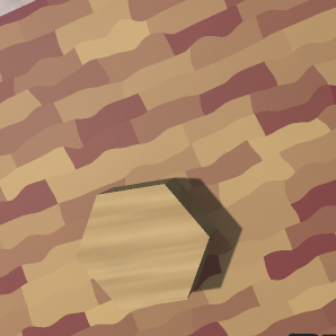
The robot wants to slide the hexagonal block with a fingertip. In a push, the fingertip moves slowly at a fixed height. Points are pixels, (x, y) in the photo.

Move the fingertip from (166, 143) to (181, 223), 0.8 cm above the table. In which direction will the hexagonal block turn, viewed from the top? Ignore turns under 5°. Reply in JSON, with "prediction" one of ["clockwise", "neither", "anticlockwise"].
{"prediction": "clockwise"}
